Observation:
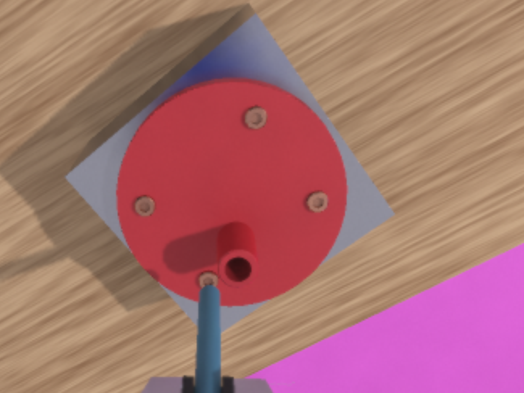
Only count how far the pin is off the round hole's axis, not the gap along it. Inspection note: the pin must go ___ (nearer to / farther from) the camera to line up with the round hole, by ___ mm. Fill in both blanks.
Nearer to, 5 mm
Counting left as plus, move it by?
-7 mm
